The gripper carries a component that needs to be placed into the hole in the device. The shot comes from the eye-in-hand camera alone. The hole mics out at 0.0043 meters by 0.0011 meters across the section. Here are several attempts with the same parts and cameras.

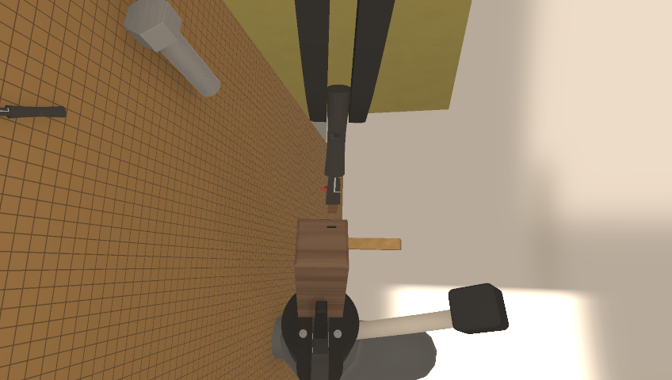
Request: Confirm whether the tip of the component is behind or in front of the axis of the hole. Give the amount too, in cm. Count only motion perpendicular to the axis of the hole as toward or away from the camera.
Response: 0.00 cm
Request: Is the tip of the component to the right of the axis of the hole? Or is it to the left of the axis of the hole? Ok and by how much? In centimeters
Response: 0.00 cm
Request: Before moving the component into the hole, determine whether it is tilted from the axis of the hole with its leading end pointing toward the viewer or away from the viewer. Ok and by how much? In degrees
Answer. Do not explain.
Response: 0°
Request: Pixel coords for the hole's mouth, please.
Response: (331, 227)

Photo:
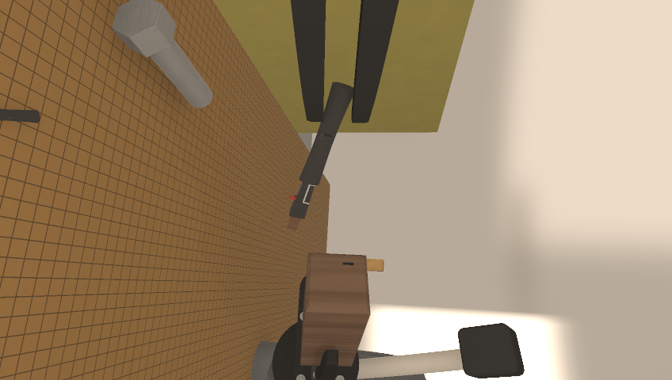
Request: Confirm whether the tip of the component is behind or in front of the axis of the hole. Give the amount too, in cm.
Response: Behind, 1.28 cm
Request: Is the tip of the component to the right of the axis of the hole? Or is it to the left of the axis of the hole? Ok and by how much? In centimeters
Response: Left, 2.41 cm
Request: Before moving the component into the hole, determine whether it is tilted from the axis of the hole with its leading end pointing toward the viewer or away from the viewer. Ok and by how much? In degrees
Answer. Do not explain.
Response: Toward, 11°
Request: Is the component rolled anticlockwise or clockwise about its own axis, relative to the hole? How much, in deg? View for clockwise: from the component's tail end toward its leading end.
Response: Anticlockwise, 1°
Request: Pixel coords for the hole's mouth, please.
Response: (348, 263)

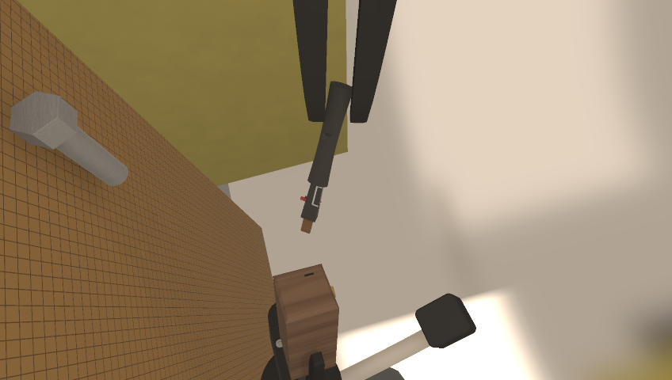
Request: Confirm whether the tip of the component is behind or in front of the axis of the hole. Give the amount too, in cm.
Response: Behind, 0.07 cm
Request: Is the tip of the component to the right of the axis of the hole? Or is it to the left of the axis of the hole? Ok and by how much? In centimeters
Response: Left, 0.12 cm
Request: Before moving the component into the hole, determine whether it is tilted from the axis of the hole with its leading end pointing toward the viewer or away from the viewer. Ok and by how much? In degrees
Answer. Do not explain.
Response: Toward, 4°
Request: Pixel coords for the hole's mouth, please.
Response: (309, 274)

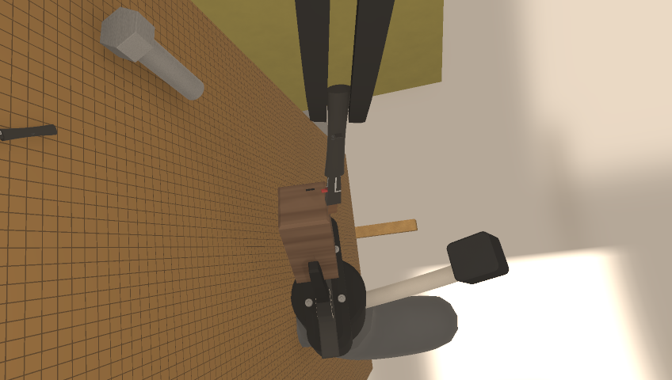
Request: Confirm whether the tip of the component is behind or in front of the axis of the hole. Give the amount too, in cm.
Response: In front, 2.02 cm
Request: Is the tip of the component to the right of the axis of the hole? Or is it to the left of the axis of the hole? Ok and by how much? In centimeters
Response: Right, 0.80 cm
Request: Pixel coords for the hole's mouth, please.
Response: (310, 189)

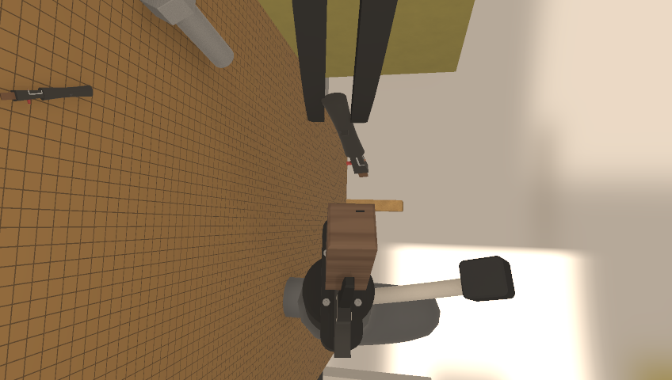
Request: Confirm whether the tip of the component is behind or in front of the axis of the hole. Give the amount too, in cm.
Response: Behind, 0.58 cm
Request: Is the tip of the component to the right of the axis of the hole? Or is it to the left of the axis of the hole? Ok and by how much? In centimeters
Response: Left, 0.11 cm
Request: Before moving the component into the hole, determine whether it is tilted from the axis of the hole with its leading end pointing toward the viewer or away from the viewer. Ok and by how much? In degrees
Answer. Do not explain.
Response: Away, 17°
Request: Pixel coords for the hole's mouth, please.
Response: (360, 211)

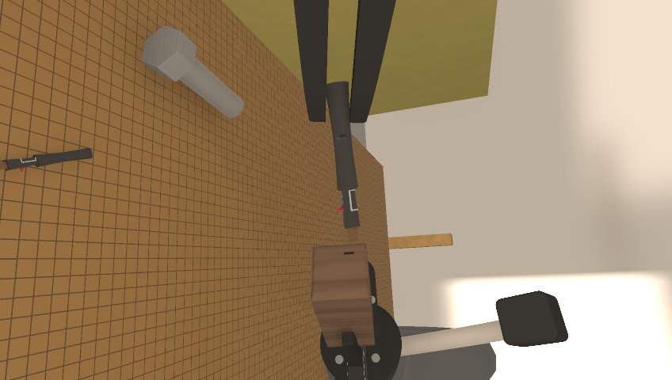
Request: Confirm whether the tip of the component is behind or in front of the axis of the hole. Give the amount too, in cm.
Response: In front, 0.05 cm
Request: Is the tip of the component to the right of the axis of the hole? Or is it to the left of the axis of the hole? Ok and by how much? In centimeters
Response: Right, 0.27 cm
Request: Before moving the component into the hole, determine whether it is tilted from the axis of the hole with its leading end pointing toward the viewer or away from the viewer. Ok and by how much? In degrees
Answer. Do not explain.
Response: Toward, 18°
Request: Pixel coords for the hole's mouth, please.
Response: (348, 253)

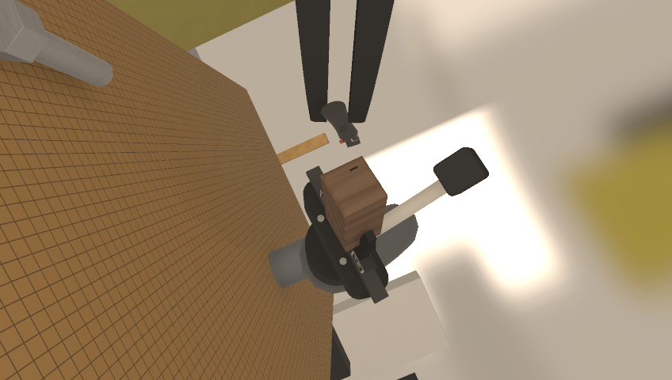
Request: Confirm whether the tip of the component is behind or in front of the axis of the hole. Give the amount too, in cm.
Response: Behind, 0.57 cm
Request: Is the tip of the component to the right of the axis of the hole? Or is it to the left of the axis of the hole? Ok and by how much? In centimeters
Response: Right, 0.04 cm
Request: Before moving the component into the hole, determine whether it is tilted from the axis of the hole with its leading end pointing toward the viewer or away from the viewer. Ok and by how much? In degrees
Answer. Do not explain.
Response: Away, 23°
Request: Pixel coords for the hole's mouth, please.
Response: (353, 168)

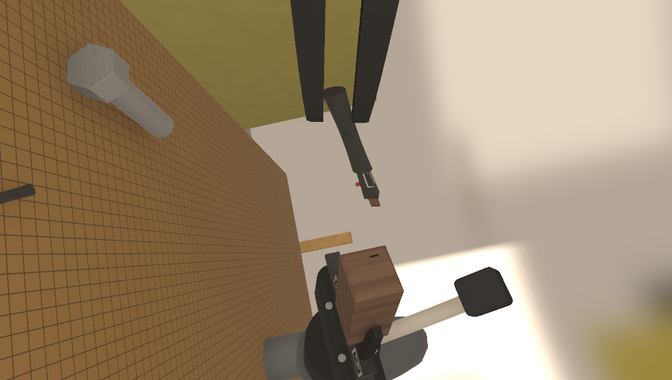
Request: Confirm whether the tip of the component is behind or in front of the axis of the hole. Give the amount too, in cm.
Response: Behind, 0.71 cm
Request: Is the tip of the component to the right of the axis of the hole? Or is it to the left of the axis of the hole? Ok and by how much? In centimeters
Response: Left, 0.37 cm
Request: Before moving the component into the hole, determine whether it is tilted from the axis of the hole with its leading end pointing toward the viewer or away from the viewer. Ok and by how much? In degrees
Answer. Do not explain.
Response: Away, 7°
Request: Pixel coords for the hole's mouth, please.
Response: (374, 255)
